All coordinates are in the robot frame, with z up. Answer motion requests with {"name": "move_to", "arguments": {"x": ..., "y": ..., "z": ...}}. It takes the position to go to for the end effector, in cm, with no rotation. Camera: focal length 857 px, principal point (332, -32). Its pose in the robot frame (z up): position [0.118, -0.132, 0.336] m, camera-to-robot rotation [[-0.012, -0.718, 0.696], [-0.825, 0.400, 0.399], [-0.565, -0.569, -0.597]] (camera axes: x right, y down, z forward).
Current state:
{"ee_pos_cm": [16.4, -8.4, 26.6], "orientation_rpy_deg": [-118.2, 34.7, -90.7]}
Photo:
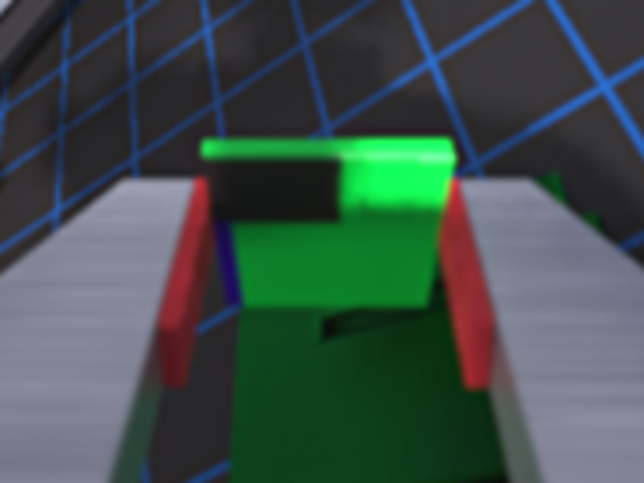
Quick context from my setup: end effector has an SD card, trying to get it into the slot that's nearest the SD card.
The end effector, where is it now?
[16.4, -8.4, 26.6]
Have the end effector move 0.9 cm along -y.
{"name": "move_to", "arguments": {"x": 16.4, "y": -9.3, "z": 26.6}}
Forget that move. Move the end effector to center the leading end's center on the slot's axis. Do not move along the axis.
{"name": "move_to", "arguments": {"x": 16.4, "y": -9.0, "z": 26.6}}
